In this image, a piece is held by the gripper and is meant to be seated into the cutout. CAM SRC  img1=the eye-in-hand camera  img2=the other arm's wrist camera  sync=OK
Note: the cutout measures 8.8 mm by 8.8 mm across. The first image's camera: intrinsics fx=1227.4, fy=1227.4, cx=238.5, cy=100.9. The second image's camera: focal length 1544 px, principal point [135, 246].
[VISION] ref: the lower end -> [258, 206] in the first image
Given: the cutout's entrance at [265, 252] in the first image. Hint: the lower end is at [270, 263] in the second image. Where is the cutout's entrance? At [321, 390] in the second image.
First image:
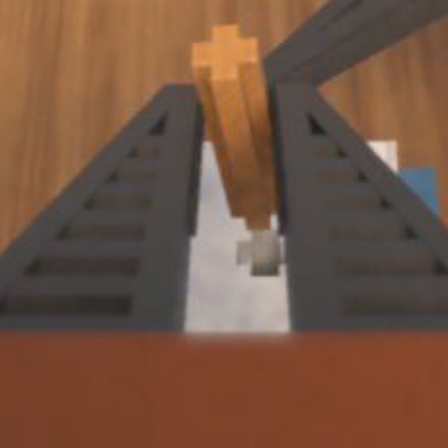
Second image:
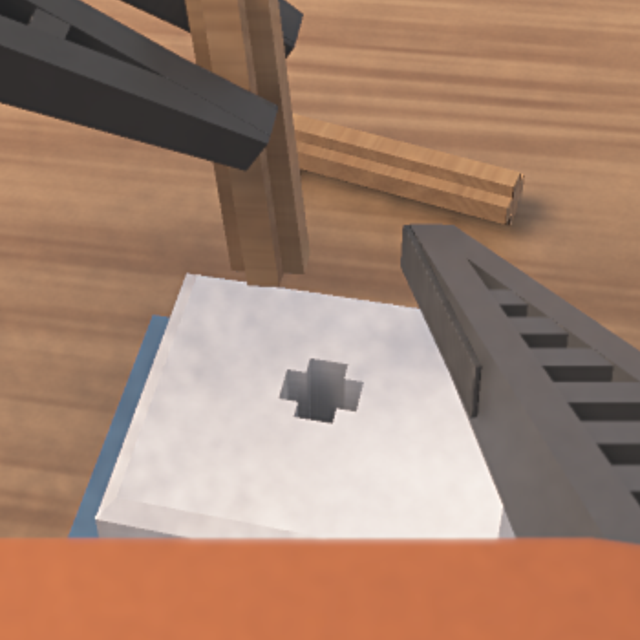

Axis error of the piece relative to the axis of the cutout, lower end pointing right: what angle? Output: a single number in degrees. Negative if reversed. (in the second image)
5
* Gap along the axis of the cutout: 19.2 mm
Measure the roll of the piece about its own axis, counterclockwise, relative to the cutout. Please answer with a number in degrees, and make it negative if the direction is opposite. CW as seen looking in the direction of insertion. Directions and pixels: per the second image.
2
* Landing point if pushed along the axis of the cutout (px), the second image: [275, 382]
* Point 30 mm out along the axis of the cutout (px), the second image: [320, 194]
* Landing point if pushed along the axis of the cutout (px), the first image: [264, 281]
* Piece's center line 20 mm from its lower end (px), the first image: [241, 127]
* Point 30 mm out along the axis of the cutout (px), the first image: [256, 127]
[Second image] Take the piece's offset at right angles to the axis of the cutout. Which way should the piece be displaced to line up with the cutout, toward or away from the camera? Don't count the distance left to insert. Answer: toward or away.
toward
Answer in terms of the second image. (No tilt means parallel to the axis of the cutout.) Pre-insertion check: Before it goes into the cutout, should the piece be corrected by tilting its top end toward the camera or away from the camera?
Its top end should be tilted 5° toward the camera.
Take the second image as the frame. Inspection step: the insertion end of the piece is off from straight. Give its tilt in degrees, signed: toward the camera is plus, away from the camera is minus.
5°
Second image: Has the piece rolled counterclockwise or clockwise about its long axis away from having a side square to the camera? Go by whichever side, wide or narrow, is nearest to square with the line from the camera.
Clockwise
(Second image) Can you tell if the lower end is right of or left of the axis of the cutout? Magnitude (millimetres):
5.1 mm left
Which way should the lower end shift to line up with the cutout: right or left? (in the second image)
Right
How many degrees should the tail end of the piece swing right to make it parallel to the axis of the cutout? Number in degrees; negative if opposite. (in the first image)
4
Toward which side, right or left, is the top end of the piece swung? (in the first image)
left
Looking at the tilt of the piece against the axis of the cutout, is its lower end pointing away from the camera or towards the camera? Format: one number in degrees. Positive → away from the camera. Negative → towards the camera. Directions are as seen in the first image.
6
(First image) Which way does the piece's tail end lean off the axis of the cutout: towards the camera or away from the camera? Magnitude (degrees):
6° towards
